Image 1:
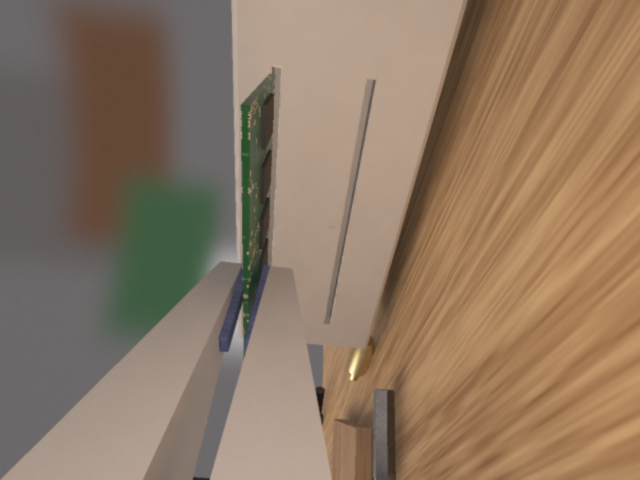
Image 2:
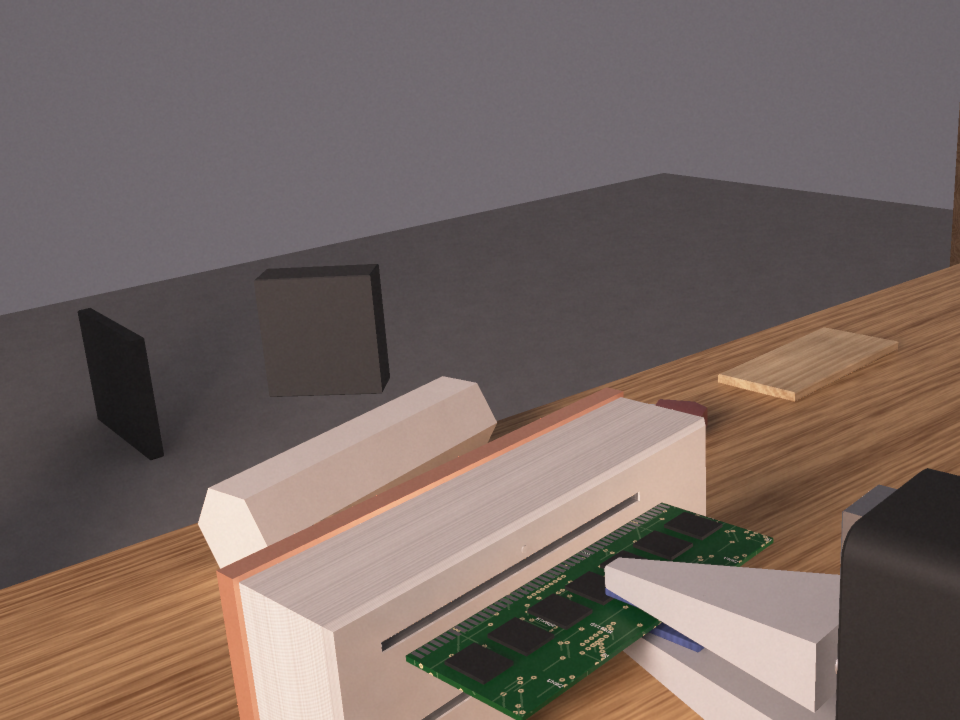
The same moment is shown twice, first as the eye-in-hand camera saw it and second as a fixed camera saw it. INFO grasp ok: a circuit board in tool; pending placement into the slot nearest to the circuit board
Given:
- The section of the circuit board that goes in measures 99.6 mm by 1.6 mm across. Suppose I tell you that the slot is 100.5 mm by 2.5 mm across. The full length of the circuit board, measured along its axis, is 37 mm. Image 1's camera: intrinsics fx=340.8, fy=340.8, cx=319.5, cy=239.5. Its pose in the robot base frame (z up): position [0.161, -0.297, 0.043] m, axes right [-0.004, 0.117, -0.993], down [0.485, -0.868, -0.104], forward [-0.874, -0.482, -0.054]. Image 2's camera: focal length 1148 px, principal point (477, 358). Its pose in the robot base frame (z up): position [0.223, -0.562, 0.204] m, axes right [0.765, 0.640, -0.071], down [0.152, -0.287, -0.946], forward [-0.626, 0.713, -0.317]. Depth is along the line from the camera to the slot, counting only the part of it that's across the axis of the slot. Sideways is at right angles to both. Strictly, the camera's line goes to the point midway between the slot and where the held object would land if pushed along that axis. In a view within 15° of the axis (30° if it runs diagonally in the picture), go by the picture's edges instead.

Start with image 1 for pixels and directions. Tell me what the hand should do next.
It's lined up and straight, so push it straight in.
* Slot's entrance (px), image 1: (270, 221)
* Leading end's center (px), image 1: (266, 233)
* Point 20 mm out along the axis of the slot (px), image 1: (261, 253)
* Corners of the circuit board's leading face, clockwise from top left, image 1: (269, 84), (275, 84), (265, 328), (261, 327)
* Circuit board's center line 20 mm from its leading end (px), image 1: (257, 270)
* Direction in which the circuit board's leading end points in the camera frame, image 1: [0.01, -0.55, 0.83]
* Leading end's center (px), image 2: (547, 573)
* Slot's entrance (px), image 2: (524, 563)
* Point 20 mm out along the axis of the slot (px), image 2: (583, 587)
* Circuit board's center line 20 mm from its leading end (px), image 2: (607, 597)
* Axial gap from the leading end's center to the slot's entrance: 7.9 mm
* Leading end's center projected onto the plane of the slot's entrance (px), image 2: (524, 564)
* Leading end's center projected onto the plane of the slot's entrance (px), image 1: (270, 221)
